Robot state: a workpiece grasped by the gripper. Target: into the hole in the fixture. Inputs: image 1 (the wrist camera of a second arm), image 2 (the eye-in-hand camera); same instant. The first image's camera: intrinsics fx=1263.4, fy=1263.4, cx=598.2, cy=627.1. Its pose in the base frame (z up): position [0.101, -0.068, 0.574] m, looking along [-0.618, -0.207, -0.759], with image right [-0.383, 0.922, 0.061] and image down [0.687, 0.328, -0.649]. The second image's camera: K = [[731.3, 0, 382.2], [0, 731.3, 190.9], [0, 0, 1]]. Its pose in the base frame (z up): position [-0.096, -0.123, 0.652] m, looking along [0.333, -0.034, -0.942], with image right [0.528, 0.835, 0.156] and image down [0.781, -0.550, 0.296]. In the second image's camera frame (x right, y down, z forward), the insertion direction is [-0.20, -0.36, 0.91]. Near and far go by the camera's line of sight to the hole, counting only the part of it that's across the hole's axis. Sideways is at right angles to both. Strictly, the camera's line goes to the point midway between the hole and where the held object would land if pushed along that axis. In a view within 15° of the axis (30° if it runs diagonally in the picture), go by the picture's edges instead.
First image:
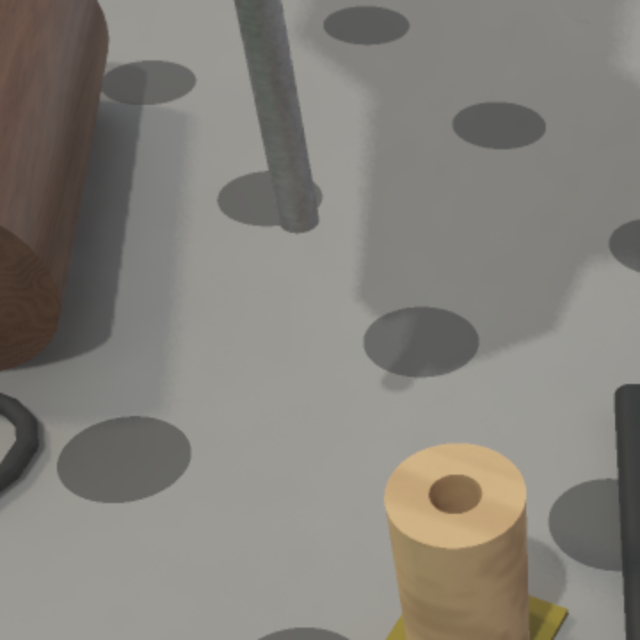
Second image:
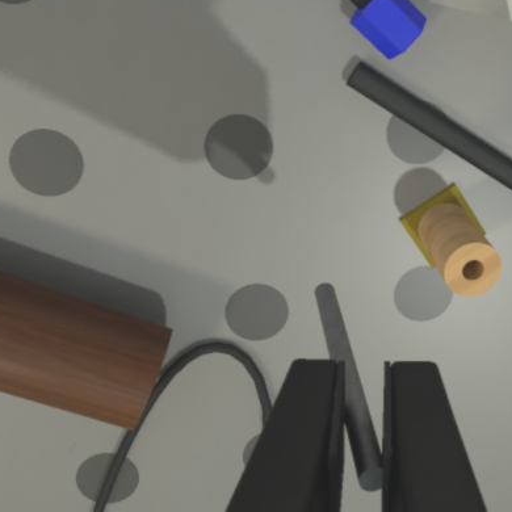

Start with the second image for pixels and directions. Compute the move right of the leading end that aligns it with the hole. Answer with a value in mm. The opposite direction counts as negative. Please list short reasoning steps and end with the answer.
Leading end at (324, 291), hole at (473, 270)
Gap along the axis ≈ 10.8 mm
Pushed straight in, it lands at (319, 272)
Its miss has a component of 139.4 px left
Scale that way ≈ 3.64 px/mm
Offset = 139.4 / 3.64 = 38.3 mm
So: 38.3
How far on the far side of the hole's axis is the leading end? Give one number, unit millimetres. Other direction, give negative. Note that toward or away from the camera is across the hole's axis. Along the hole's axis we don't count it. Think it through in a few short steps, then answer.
The second image: leading end at (324, 291), hole at (473, 270)
The first image: leading end at (299, 221), hole at (455, 493)
Let g be the gap along the axis, d the offset away from the second image's camera, and s the offset to the right in the second image
s ≈ -38.3 mm
In the second image it looks -16.4 mm out along the axis: 0.54 g + 0.83 d + 0.14 s = -16.4
In the first image it looks 36.7 mm out along the axis: 0.68 g - 0.57 d - 0.46 s = 36.7
Solving: g = 10.9 mm, d = -20.4 mm
So: -20.4
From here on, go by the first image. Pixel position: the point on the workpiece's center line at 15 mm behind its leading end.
(279, 115)
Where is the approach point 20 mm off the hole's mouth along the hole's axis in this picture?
(444, 367)
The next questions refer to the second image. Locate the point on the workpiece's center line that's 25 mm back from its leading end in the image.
(338, 345)
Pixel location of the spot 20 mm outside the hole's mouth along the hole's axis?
(497, 305)
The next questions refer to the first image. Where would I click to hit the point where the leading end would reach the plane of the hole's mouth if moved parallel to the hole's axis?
(312, 288)
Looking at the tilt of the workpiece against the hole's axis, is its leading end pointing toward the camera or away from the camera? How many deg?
0 deg
